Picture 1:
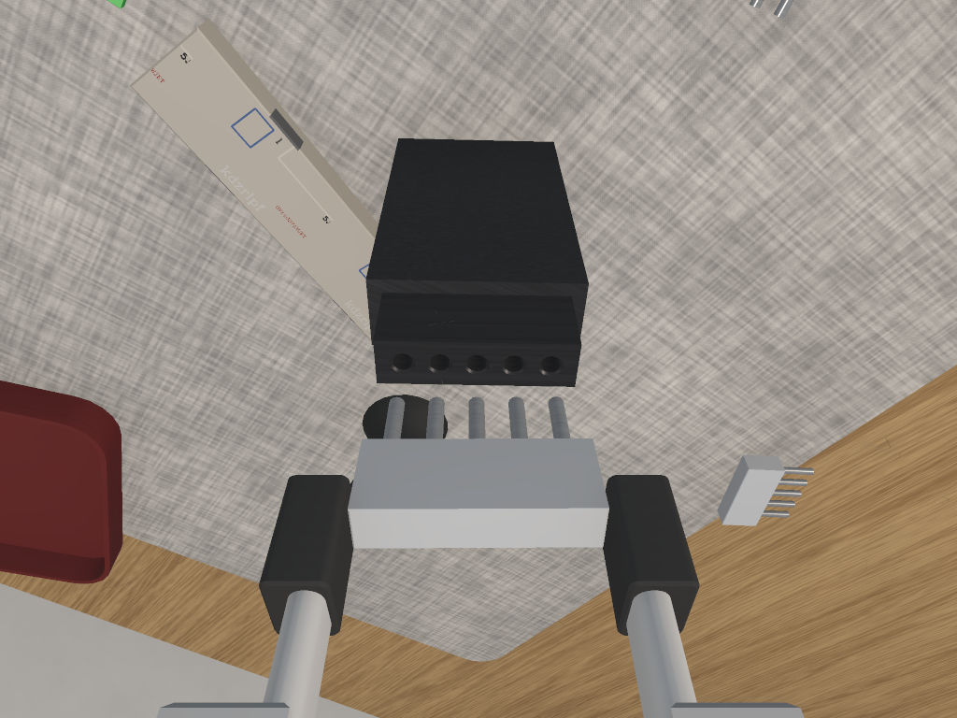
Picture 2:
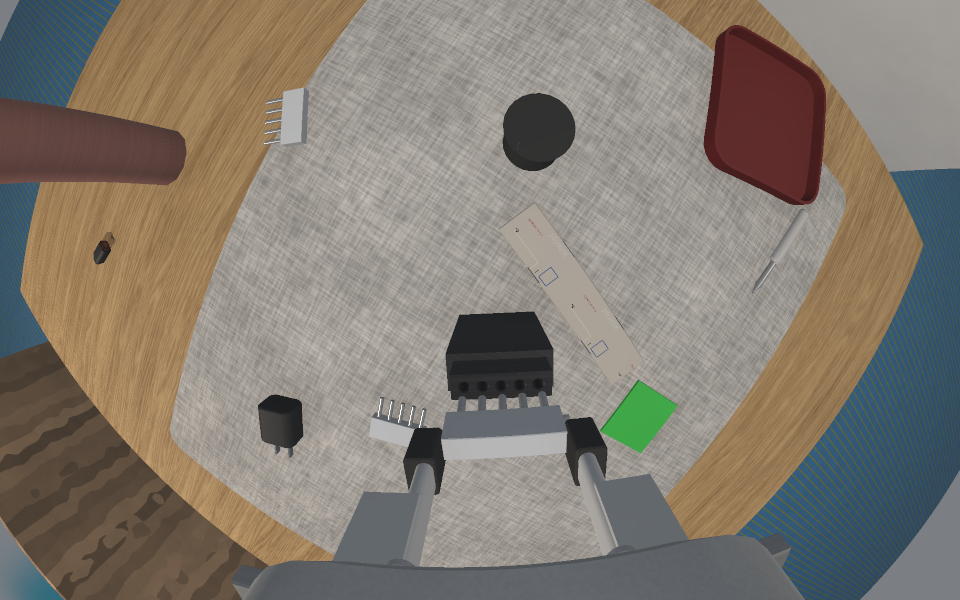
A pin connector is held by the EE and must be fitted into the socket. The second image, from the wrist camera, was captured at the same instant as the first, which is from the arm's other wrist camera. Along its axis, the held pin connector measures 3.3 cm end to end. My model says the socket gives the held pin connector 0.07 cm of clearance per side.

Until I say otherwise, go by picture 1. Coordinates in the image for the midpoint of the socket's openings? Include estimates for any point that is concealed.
[476, 364]
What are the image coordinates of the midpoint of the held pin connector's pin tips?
[476, 403]
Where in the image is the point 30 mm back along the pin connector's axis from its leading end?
[478, 514]
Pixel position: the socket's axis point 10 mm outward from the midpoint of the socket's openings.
[477, 395]
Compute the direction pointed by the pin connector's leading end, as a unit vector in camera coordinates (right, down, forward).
[-0.01, -0.55, 0.83]
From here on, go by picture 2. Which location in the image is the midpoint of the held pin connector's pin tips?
[502, 397]
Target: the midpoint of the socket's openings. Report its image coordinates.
[501, 385]
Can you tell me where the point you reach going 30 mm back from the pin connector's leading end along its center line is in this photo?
[504, 441]
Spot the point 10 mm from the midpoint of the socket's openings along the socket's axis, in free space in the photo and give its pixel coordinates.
[501, 395]
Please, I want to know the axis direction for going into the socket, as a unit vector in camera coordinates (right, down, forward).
[0.03, -0.18, 0.98]
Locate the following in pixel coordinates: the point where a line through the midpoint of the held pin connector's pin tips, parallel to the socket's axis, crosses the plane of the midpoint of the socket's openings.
[501, 385]
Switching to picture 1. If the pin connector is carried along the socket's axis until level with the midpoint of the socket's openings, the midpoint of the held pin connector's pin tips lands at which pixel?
[476, 364]
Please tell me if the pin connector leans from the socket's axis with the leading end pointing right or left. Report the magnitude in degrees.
Left, 0.4°
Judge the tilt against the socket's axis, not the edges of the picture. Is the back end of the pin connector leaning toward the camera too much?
Yes
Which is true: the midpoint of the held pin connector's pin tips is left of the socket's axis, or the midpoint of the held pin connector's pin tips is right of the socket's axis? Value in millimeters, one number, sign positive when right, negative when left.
-0.1
